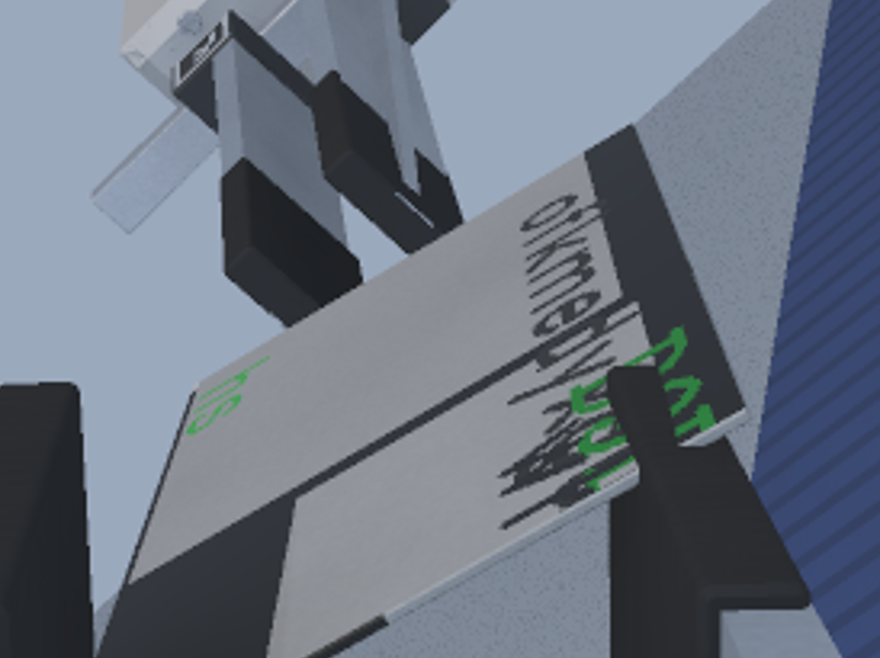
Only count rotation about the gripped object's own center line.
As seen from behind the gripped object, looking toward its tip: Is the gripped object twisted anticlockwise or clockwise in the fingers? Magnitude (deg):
30.6° anticlockwise
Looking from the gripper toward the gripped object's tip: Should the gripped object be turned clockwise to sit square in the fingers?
yes
